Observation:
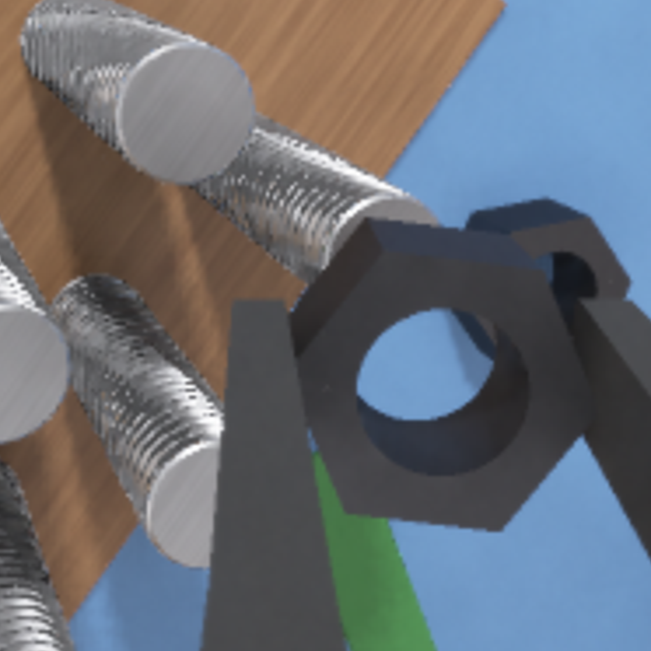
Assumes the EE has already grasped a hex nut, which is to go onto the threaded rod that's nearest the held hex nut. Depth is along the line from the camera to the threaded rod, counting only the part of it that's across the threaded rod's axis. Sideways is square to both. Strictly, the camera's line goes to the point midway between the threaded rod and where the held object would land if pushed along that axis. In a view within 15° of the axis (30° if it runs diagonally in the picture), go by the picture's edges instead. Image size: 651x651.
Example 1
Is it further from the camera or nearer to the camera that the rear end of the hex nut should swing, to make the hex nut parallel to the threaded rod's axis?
Further

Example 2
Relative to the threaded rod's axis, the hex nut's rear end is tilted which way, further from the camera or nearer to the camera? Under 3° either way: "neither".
Nearer

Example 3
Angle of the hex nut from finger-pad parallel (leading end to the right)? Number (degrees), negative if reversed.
0

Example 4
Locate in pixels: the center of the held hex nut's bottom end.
[418, 345]

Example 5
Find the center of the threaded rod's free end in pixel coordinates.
[387, 261]

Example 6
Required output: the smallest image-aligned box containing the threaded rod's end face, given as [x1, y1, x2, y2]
[327, 198, 445, 322]

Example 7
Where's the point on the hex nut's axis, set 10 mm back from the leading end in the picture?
[432, 372]

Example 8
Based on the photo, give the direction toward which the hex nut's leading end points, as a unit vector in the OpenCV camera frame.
[0.00, -0.12, 0.99]

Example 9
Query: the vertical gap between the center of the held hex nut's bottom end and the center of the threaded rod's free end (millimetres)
16.0

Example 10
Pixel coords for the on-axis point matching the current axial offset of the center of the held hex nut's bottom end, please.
[440, 296]
